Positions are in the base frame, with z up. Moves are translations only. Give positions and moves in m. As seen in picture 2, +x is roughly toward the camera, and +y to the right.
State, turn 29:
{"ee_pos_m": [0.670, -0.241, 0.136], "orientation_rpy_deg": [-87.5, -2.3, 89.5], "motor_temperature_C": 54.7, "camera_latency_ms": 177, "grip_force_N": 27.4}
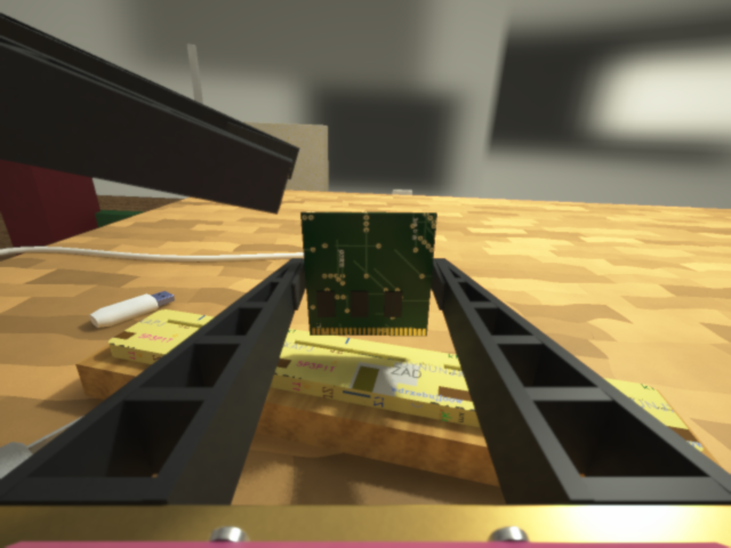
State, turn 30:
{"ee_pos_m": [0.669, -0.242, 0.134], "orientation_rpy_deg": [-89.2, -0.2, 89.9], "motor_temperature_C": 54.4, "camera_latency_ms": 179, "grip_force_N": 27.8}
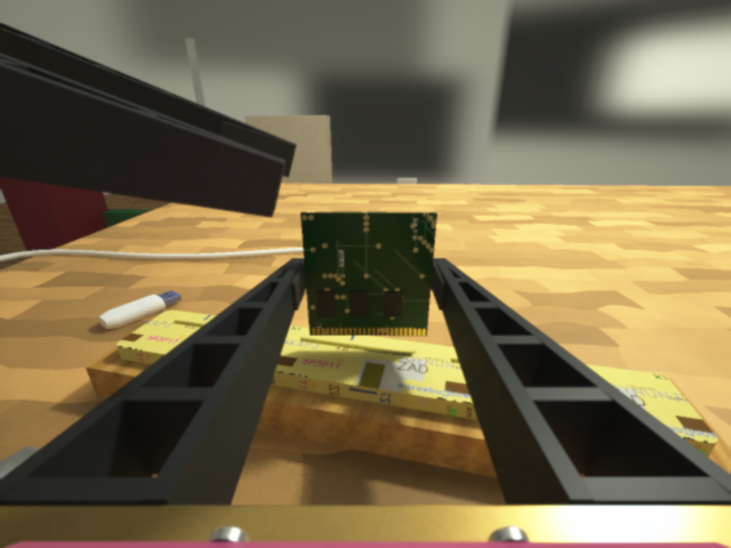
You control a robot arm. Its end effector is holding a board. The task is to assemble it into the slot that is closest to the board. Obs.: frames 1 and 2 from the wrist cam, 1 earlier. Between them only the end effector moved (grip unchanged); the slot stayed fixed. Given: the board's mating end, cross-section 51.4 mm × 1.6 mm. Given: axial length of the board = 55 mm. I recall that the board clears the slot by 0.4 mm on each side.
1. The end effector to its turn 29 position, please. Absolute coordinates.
[0.670, -0.241, 0.136]

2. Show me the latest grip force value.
27.8 N

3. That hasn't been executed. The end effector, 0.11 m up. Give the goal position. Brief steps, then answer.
Now at [0.669, -0.242, 0.134]
Move by [0.000, 0.000, 0.110]
x: 0.669 + 0.000 = 0.669
y: -0.242 + 0.000 = -0.242
z: 0.134 + 0.110 = 0.244
Answer: [0.669, -0.242, 0.244]

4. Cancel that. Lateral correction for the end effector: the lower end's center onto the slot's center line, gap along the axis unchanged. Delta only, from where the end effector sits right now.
[-0.001, -0.007, 0.000]
